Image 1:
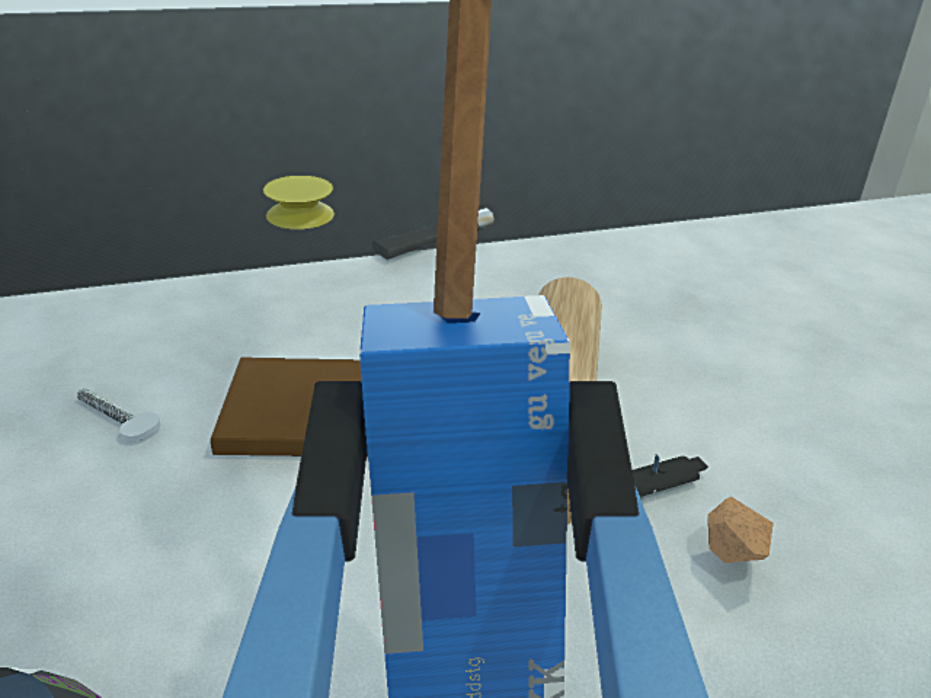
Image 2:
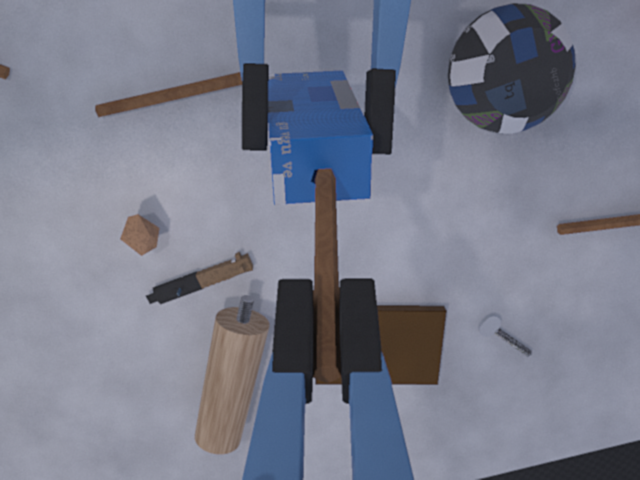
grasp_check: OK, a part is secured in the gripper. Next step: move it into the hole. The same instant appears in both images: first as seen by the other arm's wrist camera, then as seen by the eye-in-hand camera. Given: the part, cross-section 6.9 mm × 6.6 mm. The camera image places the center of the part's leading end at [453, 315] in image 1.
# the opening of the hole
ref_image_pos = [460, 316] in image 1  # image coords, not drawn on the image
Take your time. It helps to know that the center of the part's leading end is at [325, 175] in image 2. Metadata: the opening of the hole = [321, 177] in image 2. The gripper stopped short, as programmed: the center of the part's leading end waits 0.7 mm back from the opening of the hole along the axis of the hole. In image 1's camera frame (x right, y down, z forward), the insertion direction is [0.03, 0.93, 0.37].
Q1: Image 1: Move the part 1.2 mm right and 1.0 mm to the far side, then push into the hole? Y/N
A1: No. Swing the part's tail end 5 deg left and 9 deg to the near side, pivoting on its tip. Roll it 3 deg clockwise, as seen from its tail end. Then make that move, and push it straight in.
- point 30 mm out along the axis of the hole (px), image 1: [454, 142]
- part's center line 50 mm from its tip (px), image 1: [471, 9]
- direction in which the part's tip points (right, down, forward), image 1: [-0.06, 0.97, 0.23]
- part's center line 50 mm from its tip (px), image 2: [326, 280]
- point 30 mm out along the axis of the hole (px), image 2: [331, 222]
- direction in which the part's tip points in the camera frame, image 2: [0.00, -0.65, 0.76]
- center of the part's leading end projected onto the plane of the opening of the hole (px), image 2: [325, 174]
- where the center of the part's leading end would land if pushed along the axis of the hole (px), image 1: [453, 318]

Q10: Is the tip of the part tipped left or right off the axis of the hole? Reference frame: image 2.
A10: right

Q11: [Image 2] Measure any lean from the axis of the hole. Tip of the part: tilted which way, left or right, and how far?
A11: 7° to the right
